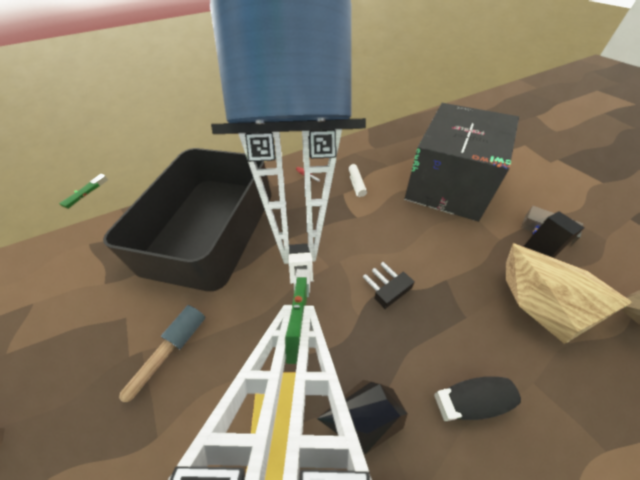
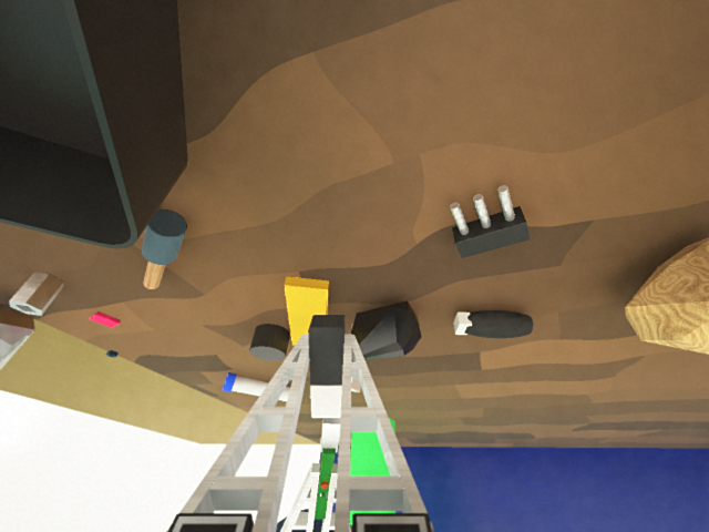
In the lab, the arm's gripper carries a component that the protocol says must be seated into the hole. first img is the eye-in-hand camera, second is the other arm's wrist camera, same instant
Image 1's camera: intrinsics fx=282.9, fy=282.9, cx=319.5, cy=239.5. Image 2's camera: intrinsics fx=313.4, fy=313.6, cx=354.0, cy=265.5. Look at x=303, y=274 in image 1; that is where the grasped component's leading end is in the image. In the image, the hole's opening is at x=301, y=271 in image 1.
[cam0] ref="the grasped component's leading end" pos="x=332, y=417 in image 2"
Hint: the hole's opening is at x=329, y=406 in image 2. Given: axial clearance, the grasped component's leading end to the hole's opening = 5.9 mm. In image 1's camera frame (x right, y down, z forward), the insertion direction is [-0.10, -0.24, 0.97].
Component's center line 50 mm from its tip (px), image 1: x=295, y=327
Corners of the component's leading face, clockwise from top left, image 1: x=297, y=269, x=310, y=269, x=310, y=280, x=297, y=280
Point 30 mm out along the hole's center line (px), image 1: x=303, y=291
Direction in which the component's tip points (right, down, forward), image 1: [0.02, -0.36, 0.93]
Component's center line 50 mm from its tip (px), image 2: x=323, y=487
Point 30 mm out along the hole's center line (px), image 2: x=330, y=458
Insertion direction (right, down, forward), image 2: [0.00, -0.97, -0.26]
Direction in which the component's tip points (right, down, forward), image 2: [0.13, -0.92, -0.37]
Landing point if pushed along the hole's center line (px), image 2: x=332, y=406
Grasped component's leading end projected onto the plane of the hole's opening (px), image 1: x=303, y=271
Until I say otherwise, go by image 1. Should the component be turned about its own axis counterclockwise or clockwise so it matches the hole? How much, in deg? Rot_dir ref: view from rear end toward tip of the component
Counterclockwise, 3°
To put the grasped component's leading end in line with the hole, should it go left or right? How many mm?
Left, 1.3 mm
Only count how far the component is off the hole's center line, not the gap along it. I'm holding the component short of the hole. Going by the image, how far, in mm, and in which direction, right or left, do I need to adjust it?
1.3 mm, left
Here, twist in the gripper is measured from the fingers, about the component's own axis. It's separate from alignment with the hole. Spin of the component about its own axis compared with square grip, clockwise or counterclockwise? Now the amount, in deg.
0°
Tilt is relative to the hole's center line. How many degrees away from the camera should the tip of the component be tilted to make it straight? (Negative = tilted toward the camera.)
6°
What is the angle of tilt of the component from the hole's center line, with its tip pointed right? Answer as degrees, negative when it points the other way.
8
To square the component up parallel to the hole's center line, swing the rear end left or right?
Right
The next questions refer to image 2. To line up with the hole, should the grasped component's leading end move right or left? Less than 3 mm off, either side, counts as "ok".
ok
